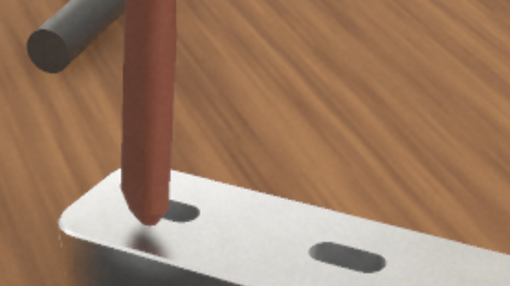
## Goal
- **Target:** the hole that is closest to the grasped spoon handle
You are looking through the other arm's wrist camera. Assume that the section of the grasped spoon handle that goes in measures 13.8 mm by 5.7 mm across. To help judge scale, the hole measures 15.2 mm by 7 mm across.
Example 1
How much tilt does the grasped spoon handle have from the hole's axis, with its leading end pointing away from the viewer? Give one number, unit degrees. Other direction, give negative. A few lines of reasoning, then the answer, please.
If it were straight, the grasped spoon handle would be seen about 59° from end-on
It's seen about 60° from end-on
Its back end leans 60 - 59 = 1° away from the viewer, so its leading end points toward the viewer
Answer: -1

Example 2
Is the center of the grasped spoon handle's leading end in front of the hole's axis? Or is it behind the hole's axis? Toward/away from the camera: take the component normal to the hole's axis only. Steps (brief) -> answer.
Leading end at [143, 215], hole at [165, 208]
Gap along the axis ≈ 2.5 mm
Pushed straight in, it lands at [144, 226]
Its miss has a component of 16.5 px toward the viewer
Scale that way ≈ 2.61 px/mm
Offset = 16.5 / 2.61 = 6.3 mm
Answer: In front

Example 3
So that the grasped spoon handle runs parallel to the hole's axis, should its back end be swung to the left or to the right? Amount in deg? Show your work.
Leading end at [143, 215]
30 mm back along its center line: [148, 71]
If it were straight, that would be at [132, 72]
The difference has a component of 16.5 px to the right
At about 5.54 px/mm, that's 16.5 / 5.54 = 3.0 mm
Its back end leans asin(3.0 / 30) = 6° that way, so its leading end points to the left
Answer: Left, 6°

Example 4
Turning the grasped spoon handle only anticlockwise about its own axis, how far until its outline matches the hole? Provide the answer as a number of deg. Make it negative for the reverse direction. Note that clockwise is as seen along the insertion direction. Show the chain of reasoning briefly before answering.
Across its leading end, its midline runs from [135, 217] to [151, 214]
Matched to the hole, that would run from [139, 219] to [148, 212]
So it's rolled about 31° clockwise
Answer: 31
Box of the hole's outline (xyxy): [130, 195, 200, 222]
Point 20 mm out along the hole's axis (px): [158, 117]
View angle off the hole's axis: 60°
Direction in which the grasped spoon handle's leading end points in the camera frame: [-0.05, 0.83, 0.55]
